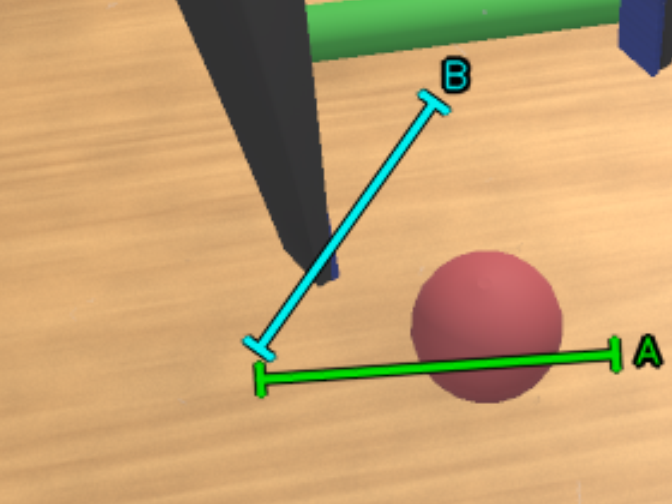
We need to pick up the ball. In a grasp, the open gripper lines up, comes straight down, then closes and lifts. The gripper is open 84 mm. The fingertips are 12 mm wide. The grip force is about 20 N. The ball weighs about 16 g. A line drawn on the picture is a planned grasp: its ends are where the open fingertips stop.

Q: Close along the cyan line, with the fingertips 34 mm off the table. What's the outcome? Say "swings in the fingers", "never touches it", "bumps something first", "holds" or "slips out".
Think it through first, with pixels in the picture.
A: Open fingertips: (259, 348) and (434, 102)
Way in: clear.
Between the pads: nothing. They close 23 mm to the side of it.
Answer: never touches it
